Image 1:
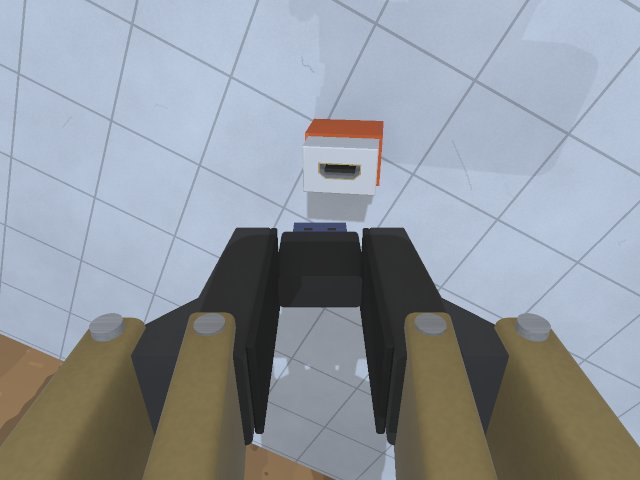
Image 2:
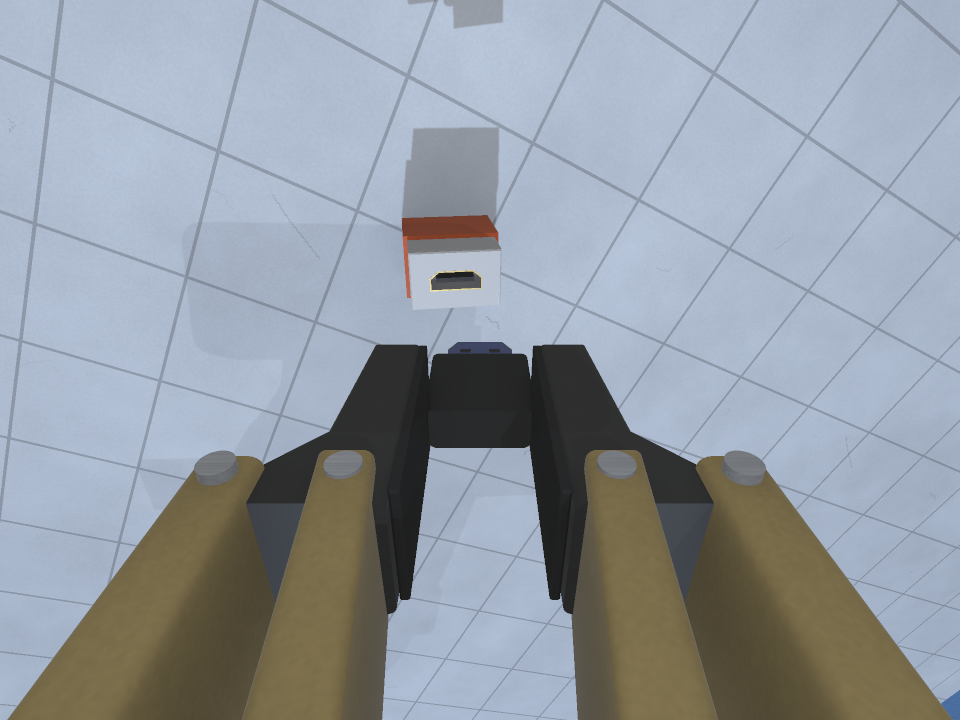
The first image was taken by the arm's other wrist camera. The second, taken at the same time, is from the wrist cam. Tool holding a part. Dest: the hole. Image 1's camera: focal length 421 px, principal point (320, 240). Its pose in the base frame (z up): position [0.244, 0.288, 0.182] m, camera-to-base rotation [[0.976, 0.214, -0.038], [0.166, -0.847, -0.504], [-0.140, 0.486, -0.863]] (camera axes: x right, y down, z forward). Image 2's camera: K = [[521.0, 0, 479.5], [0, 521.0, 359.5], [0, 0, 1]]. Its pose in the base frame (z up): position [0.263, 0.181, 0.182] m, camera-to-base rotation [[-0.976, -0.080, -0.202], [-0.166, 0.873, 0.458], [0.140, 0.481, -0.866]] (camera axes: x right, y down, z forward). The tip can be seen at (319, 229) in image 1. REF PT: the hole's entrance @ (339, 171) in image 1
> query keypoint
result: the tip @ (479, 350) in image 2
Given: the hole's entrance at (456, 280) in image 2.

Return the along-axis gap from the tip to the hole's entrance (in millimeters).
45.0 mm
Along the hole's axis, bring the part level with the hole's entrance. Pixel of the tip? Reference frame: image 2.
(458, 279)
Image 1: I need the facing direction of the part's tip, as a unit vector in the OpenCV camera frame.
[0.00, -0.49, 0.87]
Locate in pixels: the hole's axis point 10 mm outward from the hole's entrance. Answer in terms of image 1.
(336, 181)
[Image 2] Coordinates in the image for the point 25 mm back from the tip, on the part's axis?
(479, 416)
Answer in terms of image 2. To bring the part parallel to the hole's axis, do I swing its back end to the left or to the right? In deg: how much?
right, 8 degrees
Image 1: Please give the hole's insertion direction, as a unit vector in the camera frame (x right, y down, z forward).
[0.14, -0.49, 0.86]
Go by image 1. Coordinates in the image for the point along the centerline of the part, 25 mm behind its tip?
(319, 281)
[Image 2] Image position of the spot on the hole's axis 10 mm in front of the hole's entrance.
(459, 293)
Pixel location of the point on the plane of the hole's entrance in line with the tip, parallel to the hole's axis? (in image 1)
(337, 172)
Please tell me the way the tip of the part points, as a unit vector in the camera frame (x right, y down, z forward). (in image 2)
[0.00, -0.49, 0.87]
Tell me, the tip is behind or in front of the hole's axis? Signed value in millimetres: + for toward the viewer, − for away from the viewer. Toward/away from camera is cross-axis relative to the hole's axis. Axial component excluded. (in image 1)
-0.4
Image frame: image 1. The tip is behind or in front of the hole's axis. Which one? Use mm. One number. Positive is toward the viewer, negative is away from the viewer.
-0.4
